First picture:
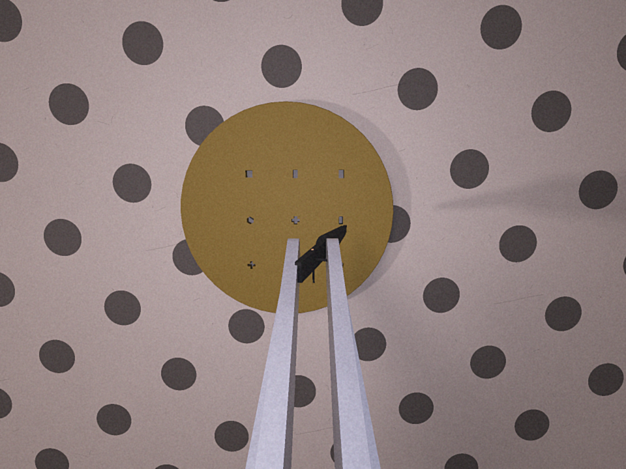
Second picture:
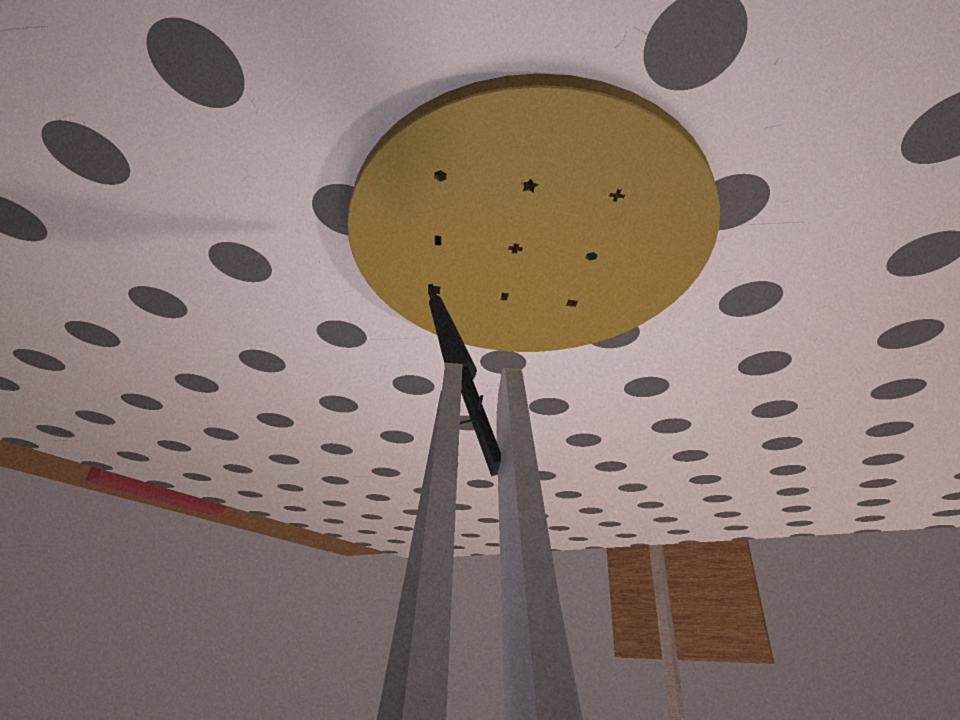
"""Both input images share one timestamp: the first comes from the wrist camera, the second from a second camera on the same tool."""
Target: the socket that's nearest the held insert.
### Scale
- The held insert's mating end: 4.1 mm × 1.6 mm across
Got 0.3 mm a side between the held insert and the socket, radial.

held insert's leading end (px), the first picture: [345, 228]
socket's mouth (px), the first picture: [340, 220]
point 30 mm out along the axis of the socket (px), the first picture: [345, 226]
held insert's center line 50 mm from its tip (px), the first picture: [314, 257]
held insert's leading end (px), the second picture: [430, 288]
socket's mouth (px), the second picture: [437, 240]
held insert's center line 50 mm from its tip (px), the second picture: [476, 413]
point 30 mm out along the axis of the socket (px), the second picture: [429, 308]
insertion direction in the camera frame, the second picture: [0.05, -0.86, 0.51]
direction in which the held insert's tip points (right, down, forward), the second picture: [-0.31, -0.77, 0.56]
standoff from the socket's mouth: 23.3 mm
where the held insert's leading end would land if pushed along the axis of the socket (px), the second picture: [436, 236]
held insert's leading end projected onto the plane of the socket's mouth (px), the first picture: [341, 223]
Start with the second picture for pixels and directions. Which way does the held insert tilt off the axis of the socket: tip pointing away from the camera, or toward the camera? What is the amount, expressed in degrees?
away, 8.6°
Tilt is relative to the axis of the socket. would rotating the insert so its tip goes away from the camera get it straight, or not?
no
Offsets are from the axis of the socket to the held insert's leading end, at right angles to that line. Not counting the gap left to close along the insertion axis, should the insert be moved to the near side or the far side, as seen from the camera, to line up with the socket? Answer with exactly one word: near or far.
far
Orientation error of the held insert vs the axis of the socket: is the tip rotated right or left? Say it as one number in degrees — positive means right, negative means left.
-19.6
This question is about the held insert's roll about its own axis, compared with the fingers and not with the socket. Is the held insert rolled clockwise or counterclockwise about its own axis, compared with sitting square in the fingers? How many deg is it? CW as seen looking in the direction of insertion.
Can't tell exactly from this view: probably between 10.0° clockwise and 20.0° counterclockwise. A closer look or another angle would help.
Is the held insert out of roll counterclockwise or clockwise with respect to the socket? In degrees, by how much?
Hard to tell from this view: probably between 9.0° clockwise and 20.0° counterclockwise. I'd look again from closer, or from another side.
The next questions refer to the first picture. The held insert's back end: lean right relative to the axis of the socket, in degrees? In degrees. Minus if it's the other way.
-20.1
